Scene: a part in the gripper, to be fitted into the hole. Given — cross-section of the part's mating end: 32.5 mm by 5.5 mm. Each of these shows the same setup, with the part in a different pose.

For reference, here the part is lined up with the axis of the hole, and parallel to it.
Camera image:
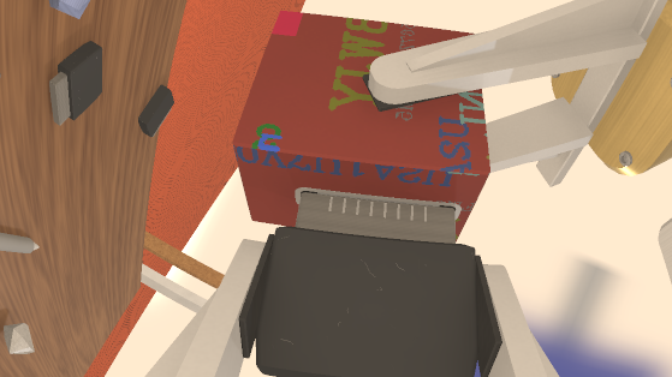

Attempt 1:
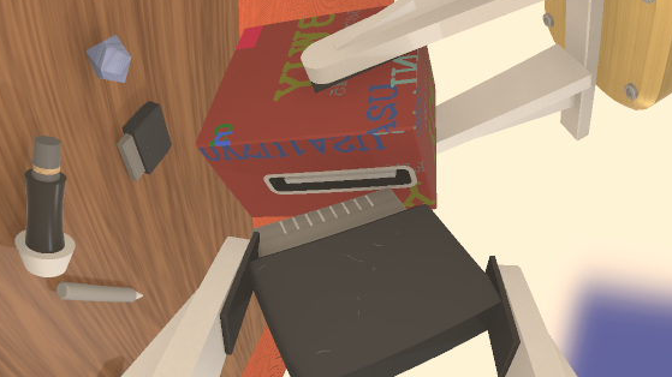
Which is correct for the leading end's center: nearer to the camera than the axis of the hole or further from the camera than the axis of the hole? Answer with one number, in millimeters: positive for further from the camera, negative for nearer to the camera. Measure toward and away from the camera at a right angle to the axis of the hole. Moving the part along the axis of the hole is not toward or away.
0.9

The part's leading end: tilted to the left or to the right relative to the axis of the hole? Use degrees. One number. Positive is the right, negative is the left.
-29
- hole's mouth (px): (337, 181)
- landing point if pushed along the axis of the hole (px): (329, 182)

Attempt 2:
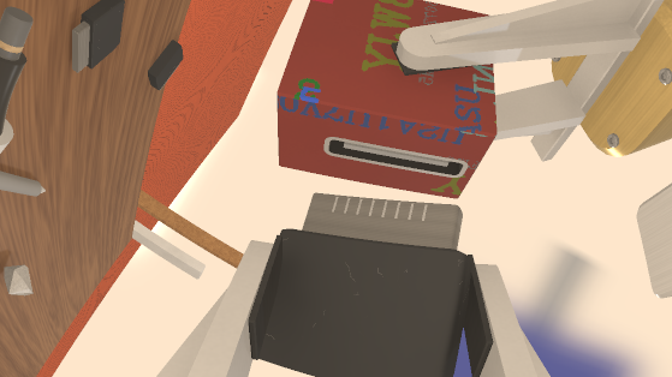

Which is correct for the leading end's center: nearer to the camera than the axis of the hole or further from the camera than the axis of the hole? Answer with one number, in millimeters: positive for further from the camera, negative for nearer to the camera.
-8.8

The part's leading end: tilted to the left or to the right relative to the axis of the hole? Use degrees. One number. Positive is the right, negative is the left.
6
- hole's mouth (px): (395, 158)
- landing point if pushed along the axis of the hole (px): (393, 136)

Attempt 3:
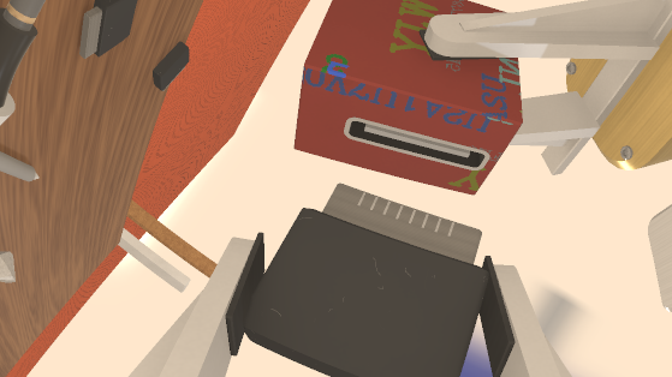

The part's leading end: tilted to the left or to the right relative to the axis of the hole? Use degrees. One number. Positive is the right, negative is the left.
11
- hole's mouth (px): (417, 145)
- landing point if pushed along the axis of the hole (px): (417, 145)

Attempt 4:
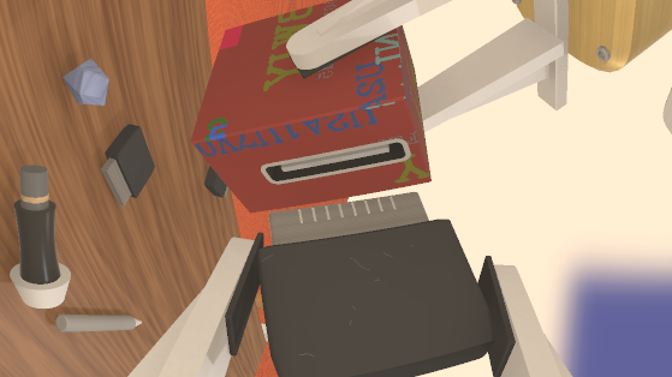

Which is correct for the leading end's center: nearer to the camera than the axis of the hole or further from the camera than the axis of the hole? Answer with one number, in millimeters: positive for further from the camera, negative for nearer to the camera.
0.2

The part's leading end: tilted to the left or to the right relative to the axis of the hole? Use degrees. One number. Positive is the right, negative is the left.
-12
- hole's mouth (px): (333, 163)
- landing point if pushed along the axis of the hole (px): (344, 163)

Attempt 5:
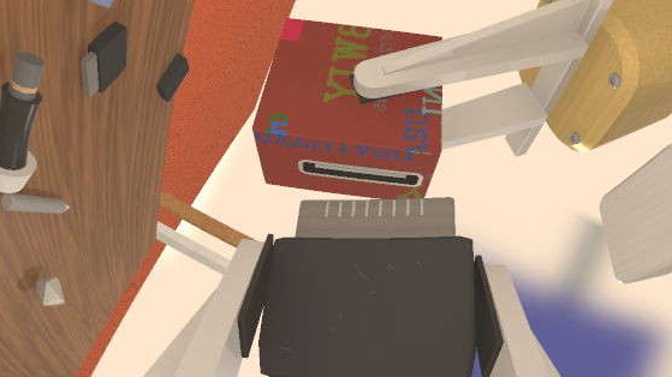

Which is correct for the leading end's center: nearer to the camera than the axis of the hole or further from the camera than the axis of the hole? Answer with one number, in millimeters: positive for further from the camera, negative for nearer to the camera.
-27.3

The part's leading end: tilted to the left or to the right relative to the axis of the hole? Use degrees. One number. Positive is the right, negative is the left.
-1
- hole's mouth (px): (360, 174)
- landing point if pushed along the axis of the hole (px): (384, 120)

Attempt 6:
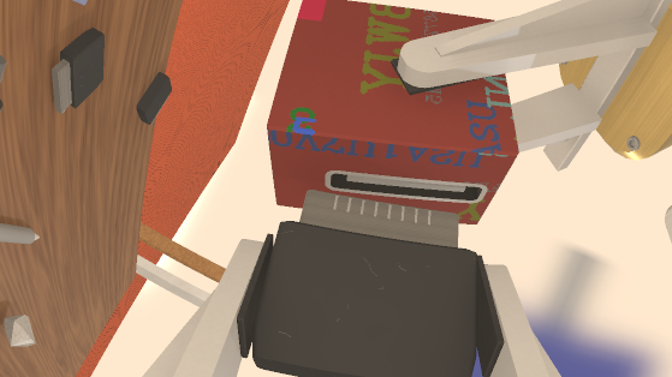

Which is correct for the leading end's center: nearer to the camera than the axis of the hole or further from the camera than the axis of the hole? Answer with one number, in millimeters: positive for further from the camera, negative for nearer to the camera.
1.1

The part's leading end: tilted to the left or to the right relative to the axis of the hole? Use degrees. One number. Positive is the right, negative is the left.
3
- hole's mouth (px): (406, 188)
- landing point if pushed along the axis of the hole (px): (383, 189)

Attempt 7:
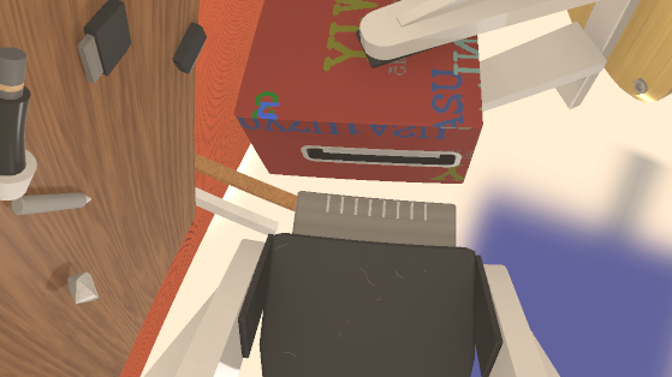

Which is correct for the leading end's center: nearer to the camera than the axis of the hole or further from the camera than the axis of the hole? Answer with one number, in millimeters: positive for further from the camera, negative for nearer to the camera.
-2.4

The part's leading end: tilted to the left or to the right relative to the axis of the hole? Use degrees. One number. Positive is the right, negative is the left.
0
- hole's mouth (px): (380, 157)
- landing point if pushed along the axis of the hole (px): (380, 152)
